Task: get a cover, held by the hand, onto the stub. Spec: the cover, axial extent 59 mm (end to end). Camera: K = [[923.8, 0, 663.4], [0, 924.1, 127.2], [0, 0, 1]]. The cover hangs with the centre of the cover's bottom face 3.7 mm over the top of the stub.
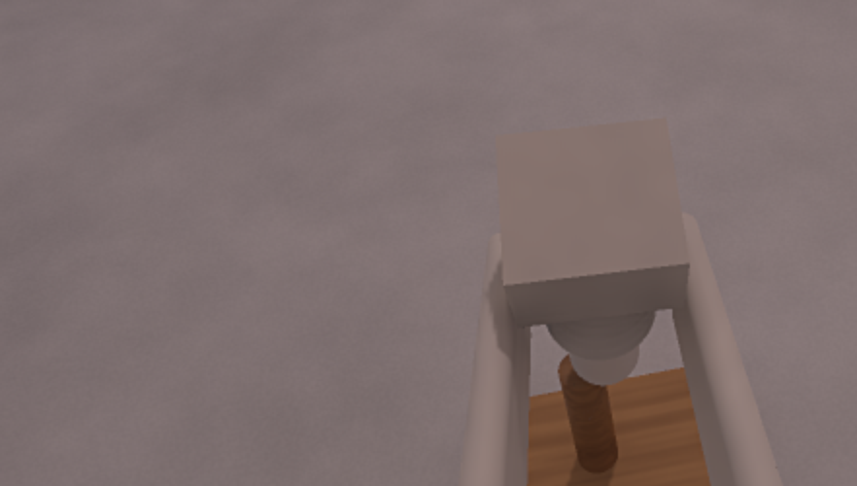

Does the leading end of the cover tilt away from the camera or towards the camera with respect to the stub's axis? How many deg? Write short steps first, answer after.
If it were straight, the cover would be seen about 36° from end-on
It's seen about 17° from end-on
Its top leans 36 - 17 = 19° towards the camera, so its leading end points away from the camera
So: 19° away
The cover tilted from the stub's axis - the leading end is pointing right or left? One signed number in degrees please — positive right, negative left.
-1
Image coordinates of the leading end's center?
[604, 351]
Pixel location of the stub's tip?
[580, 368]
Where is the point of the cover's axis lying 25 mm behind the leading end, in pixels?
[599, 299]
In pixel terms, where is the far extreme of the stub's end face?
[577, 350]
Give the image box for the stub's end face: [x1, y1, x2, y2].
[558, 349, 603, 388]
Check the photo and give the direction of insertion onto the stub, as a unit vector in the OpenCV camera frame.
[0.06, 0.76, 0.65]
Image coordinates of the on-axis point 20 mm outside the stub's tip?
[565, 296]
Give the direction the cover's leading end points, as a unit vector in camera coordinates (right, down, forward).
[-0.02, 0.51, 0.86]
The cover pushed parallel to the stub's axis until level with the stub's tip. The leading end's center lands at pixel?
[606, 363]
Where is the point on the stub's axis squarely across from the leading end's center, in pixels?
[578, 356]
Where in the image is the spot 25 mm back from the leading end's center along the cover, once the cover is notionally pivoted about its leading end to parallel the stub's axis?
[588, 254]
